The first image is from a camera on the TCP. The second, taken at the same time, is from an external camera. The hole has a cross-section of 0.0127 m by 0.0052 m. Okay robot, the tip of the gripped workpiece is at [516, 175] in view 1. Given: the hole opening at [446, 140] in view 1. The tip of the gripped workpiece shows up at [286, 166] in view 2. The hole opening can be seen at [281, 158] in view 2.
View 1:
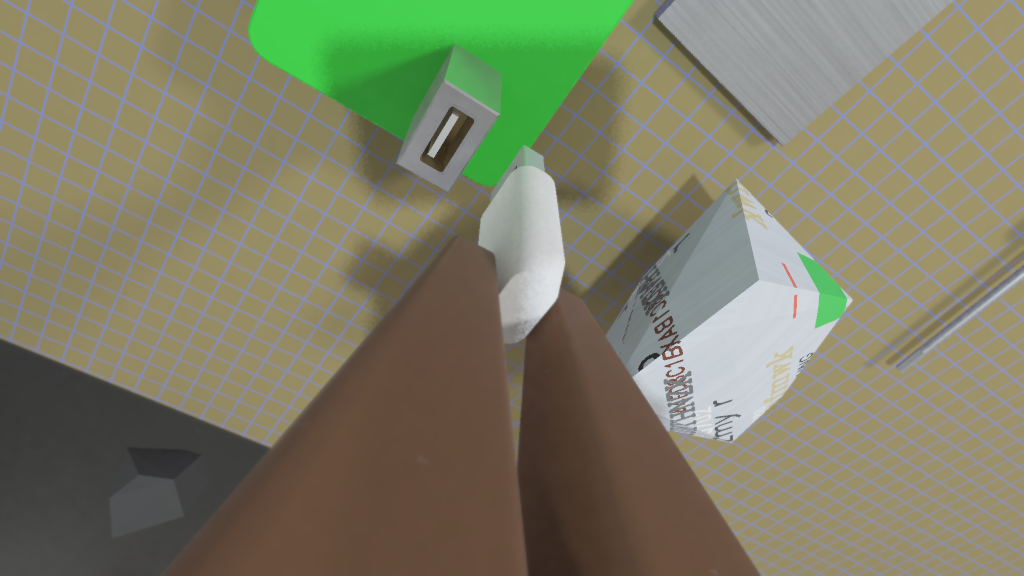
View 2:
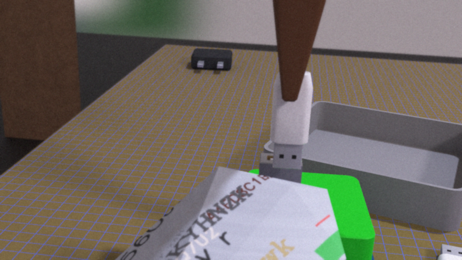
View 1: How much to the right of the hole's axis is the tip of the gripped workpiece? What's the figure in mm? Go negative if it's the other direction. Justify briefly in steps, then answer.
Tip at [516, 175], hole at [446, 140]
Gap along the axis ≈ 2.5 mm
Pushed straight in, it lands at [516, 169]
Its miss has a component of 72.5 px right
Scale that way ≈ 5.24 px/mm
Offset = 72.5 / 5.24 = 13.8 mm
Answer: 13.8
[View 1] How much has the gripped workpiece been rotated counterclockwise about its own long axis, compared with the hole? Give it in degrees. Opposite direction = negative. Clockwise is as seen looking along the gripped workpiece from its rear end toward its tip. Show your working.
Across its tip, its midline runs from [506, 169] to [526, 180]
Matched to the hole, that would run from [506, 169] to [526, 181]
So it's rolled about 1° counterclockwise
Answer: 1
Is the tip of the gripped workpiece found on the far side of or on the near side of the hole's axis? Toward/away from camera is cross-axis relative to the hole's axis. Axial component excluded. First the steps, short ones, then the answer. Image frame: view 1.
View 1: tip at [516, 175], hole at [446, 140]
View 2: tip at [286, 166], hole at [281, 158]
Let g be the gap along the axis, d the offset away from view 1's camera, and s the offset to the right in view 1
s ≈ 13.9 mm
In view 1 it looks 3.0 mm out along the axis: 0.39 g + 0.91 d - 0.14 s = 3.0
In view 2 it looks -3.3 mm out along the axis: 0.92 g - 0.18 d - 0.35 s = -3.3
Solving: g = 2.6 mm, d = 4.3 mm
Answer: Far side
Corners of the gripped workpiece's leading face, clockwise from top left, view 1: [523, 144], [543, 156], [510, 204], [490, 193]
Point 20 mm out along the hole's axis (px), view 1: [435, 188]
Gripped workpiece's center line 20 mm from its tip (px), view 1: [517, 228]
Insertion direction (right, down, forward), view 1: [0.00, -0.58, 0.81]
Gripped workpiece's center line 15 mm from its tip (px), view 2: [289, 134]
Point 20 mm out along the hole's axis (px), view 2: [284, 117]
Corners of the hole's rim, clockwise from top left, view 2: [267, 155], [294, 157], [295, 162], [266, 160]
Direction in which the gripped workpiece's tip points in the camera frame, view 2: [-0.04, 0.94, 0.35]
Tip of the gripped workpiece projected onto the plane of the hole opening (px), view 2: [286, 172]
